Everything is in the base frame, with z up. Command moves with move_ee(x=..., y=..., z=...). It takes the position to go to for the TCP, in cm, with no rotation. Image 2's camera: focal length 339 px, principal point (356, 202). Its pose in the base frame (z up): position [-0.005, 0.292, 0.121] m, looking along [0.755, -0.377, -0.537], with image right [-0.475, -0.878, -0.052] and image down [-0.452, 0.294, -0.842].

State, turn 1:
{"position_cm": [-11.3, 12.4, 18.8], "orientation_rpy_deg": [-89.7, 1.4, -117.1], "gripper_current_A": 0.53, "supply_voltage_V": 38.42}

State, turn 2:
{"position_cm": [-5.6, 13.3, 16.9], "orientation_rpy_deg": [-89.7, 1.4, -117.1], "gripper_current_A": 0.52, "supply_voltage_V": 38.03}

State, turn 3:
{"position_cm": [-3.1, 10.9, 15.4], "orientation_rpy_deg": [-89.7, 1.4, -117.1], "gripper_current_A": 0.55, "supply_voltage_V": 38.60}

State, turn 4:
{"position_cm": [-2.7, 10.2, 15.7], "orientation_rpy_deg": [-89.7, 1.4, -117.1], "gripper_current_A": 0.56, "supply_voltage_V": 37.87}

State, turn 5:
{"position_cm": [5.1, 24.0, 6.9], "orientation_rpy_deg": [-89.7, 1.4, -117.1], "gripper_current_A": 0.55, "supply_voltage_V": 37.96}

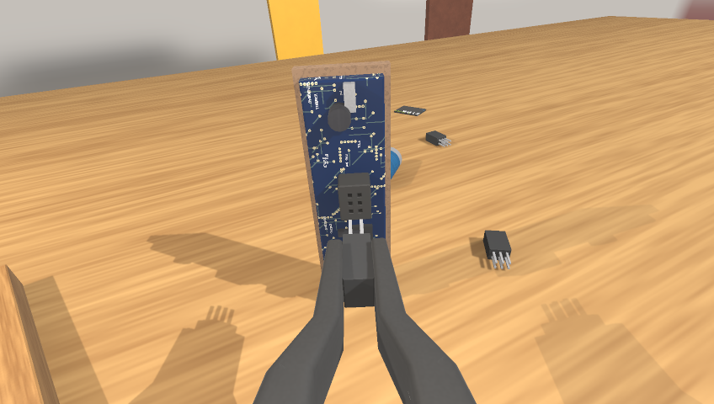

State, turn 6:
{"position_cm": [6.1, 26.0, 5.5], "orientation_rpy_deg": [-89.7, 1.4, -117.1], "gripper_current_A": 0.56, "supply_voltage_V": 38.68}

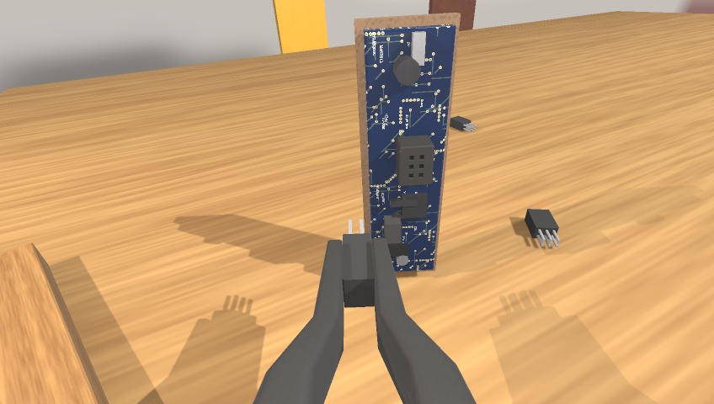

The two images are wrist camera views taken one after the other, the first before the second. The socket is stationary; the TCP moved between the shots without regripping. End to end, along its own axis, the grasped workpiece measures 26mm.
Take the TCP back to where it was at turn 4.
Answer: move_ee(x=-2.7, y=10.2, z=15.7)
